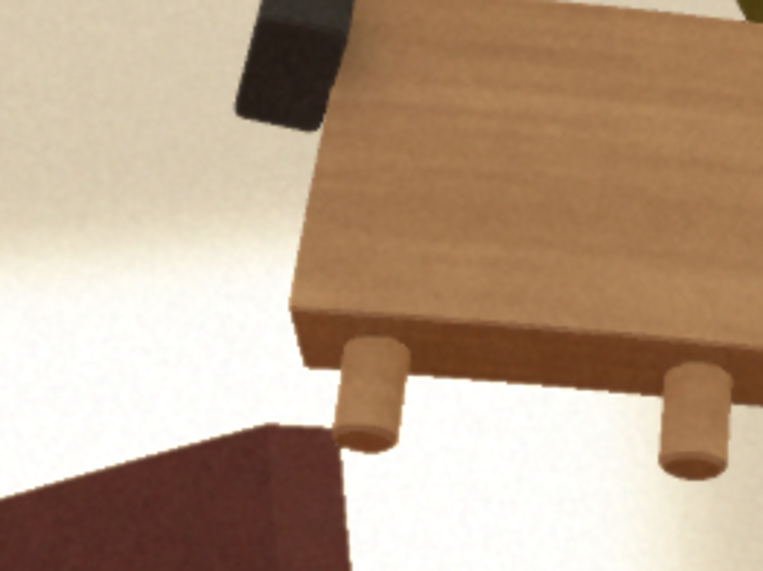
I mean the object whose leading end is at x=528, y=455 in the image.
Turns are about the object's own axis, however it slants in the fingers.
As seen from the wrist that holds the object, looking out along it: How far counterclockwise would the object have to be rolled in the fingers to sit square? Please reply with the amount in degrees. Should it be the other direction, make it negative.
16
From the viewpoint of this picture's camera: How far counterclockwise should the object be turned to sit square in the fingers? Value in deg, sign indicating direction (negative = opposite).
-16
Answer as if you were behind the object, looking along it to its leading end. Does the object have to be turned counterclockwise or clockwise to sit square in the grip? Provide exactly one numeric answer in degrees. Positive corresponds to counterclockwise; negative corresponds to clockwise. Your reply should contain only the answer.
16
